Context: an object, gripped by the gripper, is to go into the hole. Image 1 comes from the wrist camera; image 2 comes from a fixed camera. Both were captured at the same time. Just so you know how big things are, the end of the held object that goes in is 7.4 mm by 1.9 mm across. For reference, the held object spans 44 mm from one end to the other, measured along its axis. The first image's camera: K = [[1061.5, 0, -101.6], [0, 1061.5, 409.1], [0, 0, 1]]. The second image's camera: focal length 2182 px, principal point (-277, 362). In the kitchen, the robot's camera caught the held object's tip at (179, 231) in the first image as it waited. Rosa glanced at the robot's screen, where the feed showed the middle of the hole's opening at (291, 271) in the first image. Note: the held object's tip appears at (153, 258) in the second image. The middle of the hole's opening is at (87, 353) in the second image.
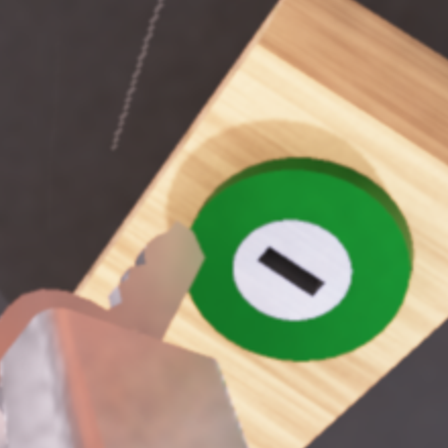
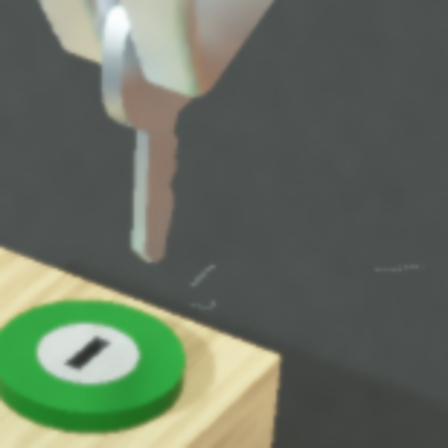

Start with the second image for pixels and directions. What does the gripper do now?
Roll the object 3.2° counterclockwise, as seen from its tail end. Move the object 8.0 mm left and 11.6 mm towards the camera. Then slide it straight in.
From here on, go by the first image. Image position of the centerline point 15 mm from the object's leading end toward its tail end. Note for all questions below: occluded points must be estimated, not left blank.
(142, 299)
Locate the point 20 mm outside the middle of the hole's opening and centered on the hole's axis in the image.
(257, 362)
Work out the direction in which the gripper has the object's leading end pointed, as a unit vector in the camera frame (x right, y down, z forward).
[0.44, -0.59, 0.68]
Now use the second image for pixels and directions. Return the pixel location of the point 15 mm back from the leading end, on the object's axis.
(157, 161)
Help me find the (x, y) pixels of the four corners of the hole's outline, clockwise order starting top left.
(62, 364), (95, 336), (112, 342), (79, 371)
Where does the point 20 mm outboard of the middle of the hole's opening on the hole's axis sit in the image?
(93, 226)
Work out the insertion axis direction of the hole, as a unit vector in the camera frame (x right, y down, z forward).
[0.06, 0.81, 0.58]
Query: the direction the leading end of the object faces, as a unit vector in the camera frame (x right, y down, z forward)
[0.08, 0.82, 0.57]
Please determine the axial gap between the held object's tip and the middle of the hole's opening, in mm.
8.0
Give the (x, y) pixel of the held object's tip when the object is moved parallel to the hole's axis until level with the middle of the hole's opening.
(150, 307)
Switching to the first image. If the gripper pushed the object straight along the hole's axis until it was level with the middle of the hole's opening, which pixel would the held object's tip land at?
(196, 200)
